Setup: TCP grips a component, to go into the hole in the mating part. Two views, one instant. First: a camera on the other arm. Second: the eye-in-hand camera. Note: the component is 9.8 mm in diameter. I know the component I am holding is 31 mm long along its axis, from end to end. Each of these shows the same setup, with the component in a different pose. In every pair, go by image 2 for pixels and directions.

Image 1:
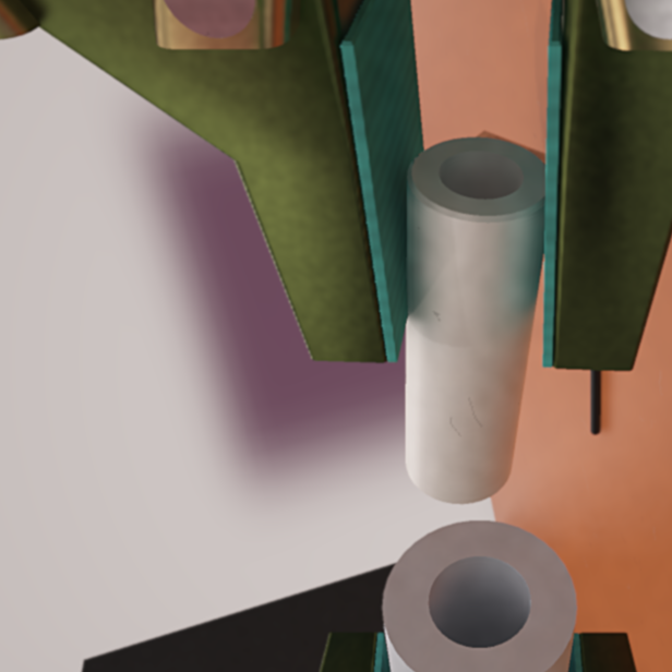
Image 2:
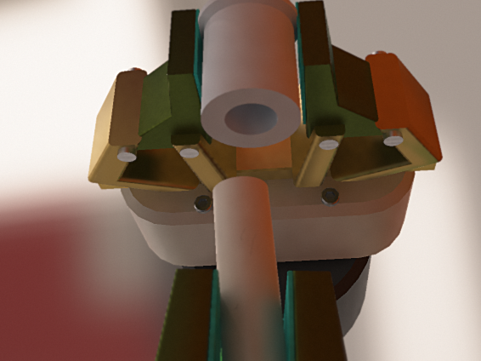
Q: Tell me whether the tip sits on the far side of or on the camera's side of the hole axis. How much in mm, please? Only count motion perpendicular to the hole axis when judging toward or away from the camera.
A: 3.7 mm to the camera's side
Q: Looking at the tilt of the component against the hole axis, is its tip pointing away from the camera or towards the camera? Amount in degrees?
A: 1.6° towards
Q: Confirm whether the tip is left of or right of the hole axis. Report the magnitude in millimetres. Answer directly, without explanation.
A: 2.2 mm left
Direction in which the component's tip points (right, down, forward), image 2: [-0.09, -0.76, 0.64]

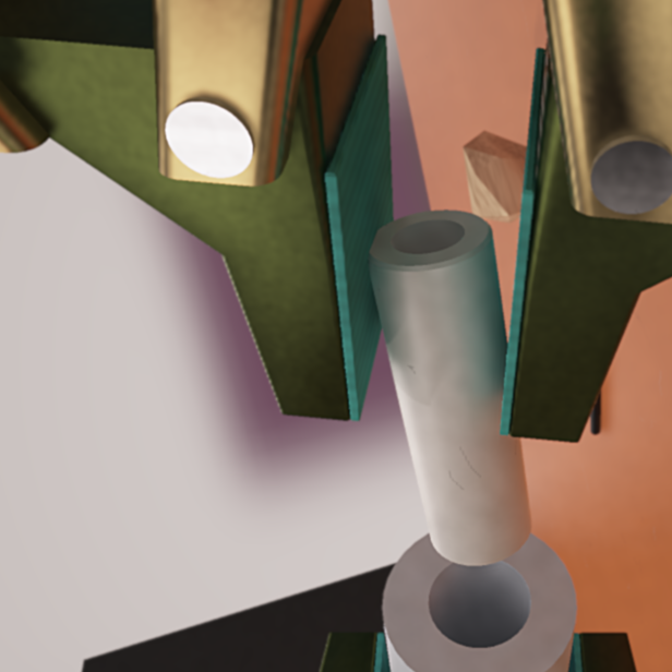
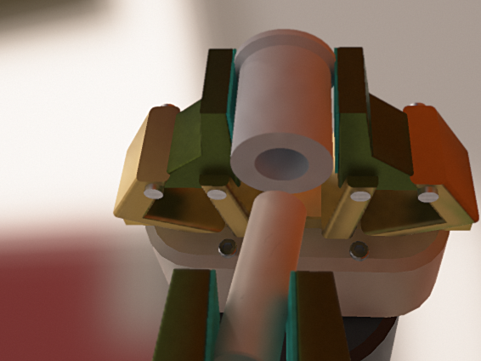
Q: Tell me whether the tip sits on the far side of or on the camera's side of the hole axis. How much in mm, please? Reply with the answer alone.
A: 1.5 mm to the camera's side
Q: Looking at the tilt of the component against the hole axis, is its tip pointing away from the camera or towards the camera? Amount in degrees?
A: 8.9° away
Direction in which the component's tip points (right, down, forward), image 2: [0.21, -0.57, 0.79]

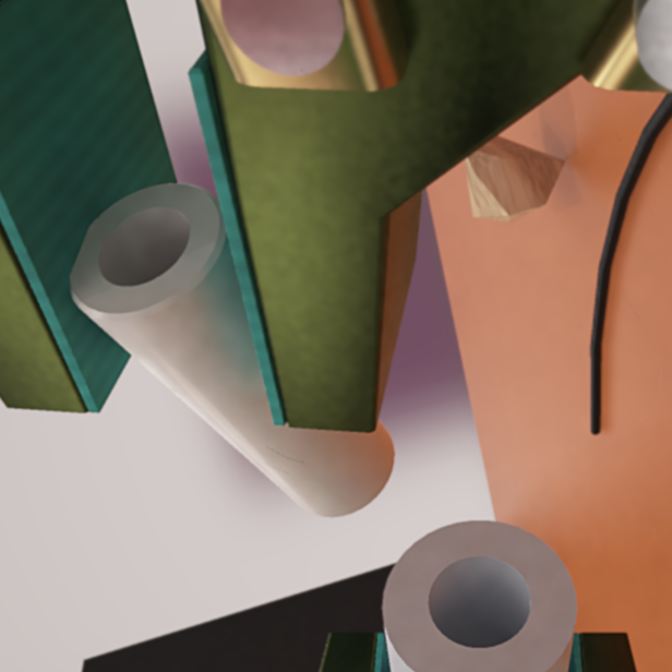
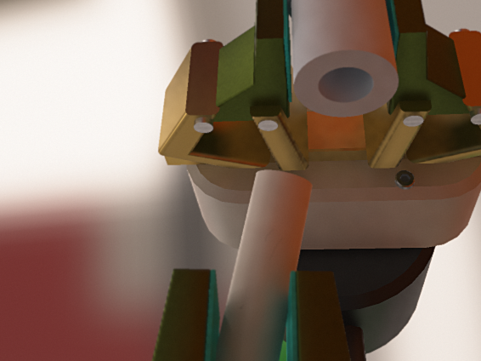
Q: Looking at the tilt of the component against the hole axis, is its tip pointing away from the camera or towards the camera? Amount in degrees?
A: 14.9° towards
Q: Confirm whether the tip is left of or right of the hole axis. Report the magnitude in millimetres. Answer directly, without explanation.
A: 12.1 mm left
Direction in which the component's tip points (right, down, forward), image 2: [0.22, -0.87, 0.43]

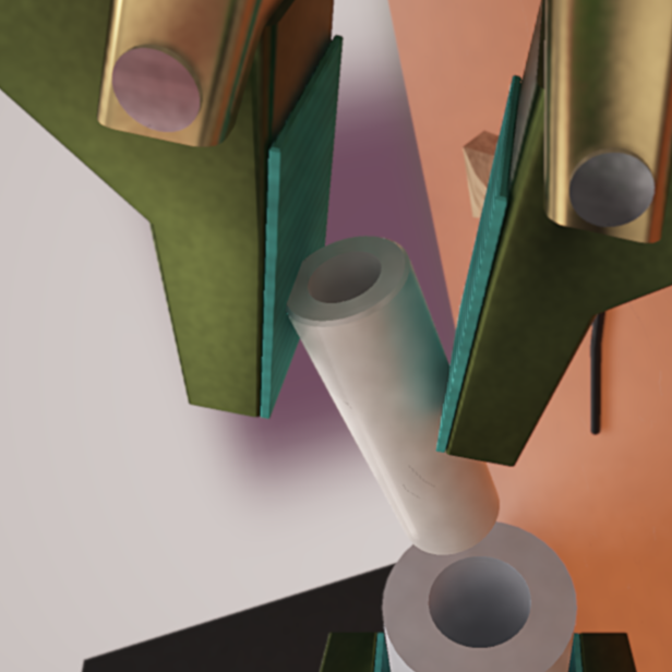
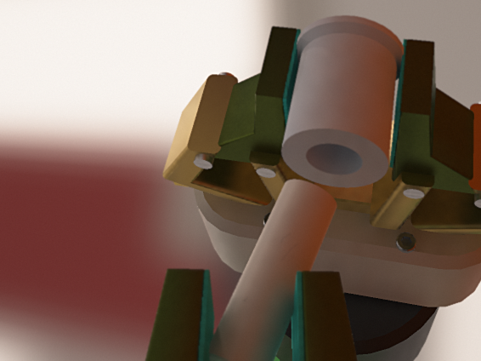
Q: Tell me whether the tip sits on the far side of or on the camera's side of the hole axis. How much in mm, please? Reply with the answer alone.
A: 3.5 mm to the camera's side
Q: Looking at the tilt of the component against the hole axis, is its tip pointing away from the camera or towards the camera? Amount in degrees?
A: 3.3° towards
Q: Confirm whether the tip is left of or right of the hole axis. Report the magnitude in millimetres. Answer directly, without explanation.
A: 3.2 mm left
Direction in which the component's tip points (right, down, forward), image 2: [0.42, -0.73, 0.54]

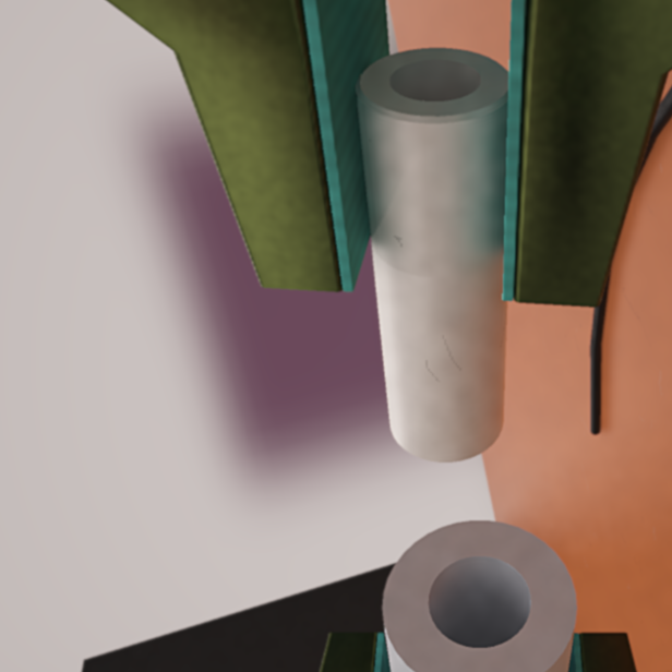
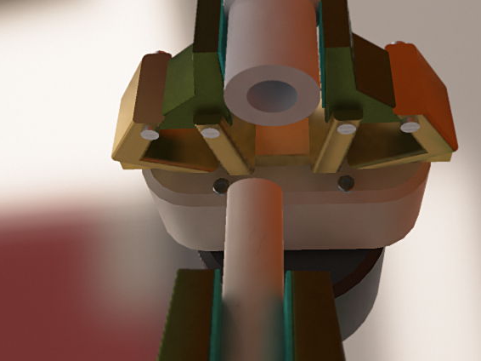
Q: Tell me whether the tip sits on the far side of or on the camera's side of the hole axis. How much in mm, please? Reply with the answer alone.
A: 3.0 mm to the camera's side
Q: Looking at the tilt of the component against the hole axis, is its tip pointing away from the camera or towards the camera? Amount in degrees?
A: 0.1° towards
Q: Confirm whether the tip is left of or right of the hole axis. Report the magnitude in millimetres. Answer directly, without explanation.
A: 3.1 mm left
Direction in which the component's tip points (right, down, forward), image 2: [0.02, -0.73, 0.68]
